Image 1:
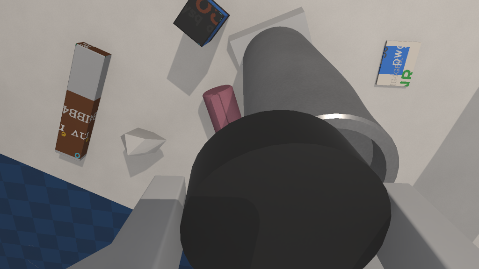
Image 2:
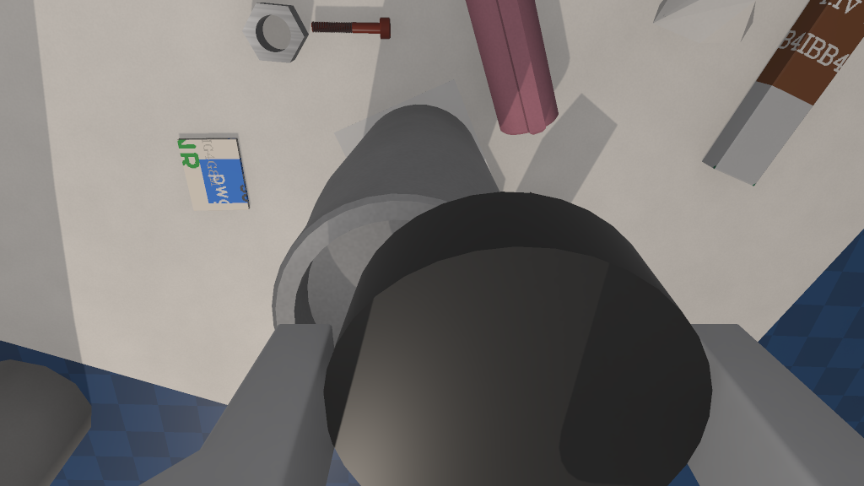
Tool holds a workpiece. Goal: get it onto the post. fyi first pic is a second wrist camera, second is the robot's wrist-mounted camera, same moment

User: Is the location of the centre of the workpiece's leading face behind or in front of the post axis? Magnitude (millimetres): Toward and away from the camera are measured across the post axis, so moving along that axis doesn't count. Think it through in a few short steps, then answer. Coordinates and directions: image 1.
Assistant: Image 1: leading end at [273, 187], post at [325, 180]
Image 2: leading end at [500, 334], post at [402, 322]
Let g be the gap along the axis, d the offset away from image 1's camera, and s the offset to the right in image 1
s ≈ -16.2 mm
In image 1 it looks -2.8 mm out along the axis: 0.68 g + 0.73 d + 0.09 s = -2.8
In image 2 it looks 0.4 mm out along the axis: 0.5 g - 0.77 d + 0.4 s = 0.4
Solving: g = 4.5 mm, d = -6.0 mm
Final answer: 6.0 mm in front
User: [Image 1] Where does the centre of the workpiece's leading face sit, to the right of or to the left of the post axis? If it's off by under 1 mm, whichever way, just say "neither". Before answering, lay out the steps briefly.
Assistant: Leading end at [273, 187], post at [325, 180]
Gap along the axis ≈ 4.4 mm
Pushed straight on, it lands at [272, 178]
Its miss has a component of 50.3 px to the left
Scale that way ≈ 3.11 px/mm
Offset = 50.3 / 3.11 = 16.2 mm
Final answer: left
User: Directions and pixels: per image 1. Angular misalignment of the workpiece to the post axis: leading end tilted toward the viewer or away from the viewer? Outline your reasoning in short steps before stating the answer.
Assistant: Leading end at [273, 187]
10 mm back along its center line: [279, 209]
If it were straight, that would be at [277, 211]
The difference has a component of 1.5 px toward the viewer
At about 2.6 px/mm, that's 1.5 / 2.6 = 0.6 mm
Its rear end leans asin(0.6 / 10) = 3° that way, so its leading end points away from the viewer
Final answer: away
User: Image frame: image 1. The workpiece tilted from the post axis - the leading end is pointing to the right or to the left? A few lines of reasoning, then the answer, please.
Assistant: Leading end at [273, 187]
10 mm back along its center line: [279, 209]
If it were straight, that would be at [277, 211]
The difference has a component of 2.5 px to the right
At about 3.57 px/mm, that's 2.5 / 3.57 = 0.7 mm
Its rear end leans asin(0.7 / 10) = 4° that way, so its leading end points to the left
Final answer: left
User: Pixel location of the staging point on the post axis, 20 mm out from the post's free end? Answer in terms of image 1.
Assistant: [345, 229]
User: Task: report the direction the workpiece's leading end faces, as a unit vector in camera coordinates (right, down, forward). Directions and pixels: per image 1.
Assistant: [-0.04, -0.44, 0.90]
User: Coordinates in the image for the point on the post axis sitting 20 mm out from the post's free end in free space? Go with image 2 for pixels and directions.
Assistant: [394, 392]
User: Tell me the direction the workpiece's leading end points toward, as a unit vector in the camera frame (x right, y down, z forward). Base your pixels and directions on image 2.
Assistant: [0.05, -0.42, 0.90]
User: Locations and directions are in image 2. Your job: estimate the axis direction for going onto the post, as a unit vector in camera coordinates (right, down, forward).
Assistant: [0.00, -0.35, 0.94]
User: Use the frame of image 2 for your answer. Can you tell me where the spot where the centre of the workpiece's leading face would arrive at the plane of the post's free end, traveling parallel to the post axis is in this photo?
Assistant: [497, 321]
